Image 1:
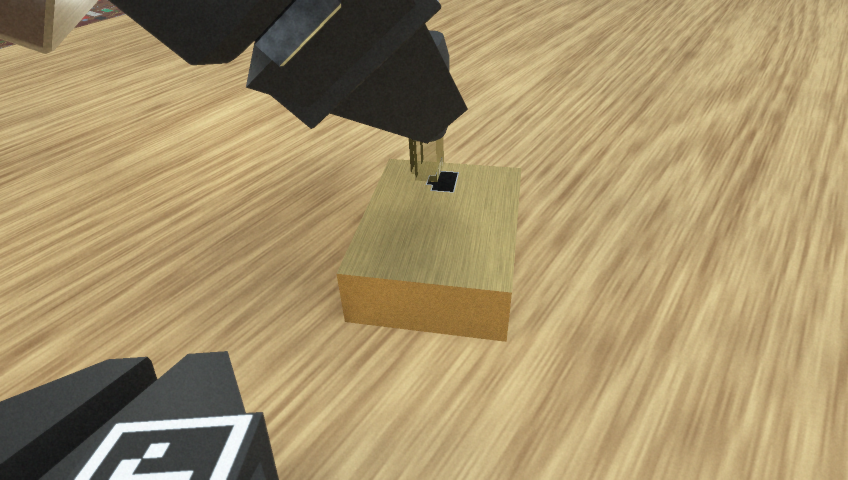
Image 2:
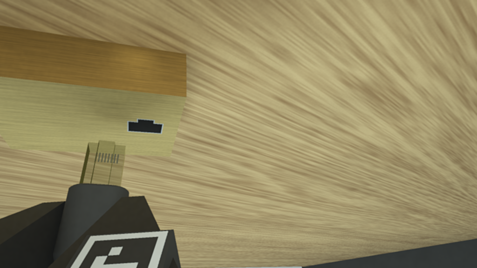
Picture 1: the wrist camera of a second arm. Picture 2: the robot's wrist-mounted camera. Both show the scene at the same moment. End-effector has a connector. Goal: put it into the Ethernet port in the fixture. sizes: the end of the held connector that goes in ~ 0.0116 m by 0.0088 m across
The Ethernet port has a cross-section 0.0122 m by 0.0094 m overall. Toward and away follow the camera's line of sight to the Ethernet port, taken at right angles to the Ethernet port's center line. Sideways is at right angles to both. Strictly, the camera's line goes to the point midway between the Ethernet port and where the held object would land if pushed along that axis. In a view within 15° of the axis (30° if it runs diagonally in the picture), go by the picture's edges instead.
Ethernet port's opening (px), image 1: [445, 181]
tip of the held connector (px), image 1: [430, 171]
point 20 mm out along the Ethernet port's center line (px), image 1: [445, 127]
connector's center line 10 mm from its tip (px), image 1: [428, 142]
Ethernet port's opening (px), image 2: [145, 127]
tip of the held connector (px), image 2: [107, 147]
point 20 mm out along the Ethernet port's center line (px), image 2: [141, 177]
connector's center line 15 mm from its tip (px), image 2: [100, 189]
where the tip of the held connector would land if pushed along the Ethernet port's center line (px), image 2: [111, 121]
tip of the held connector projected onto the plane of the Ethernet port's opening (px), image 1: [430, 200]
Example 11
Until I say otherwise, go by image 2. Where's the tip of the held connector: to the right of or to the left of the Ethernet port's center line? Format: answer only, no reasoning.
left
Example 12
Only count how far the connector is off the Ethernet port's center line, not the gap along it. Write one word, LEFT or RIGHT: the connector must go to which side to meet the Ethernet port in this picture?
RIGHT
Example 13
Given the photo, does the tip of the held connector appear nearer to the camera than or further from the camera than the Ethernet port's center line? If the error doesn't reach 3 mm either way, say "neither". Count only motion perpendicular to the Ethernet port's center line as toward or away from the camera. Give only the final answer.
neither
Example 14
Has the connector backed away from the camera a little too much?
No
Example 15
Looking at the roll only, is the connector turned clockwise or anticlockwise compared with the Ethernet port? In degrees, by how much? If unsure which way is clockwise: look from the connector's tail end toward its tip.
clockwise, 2°
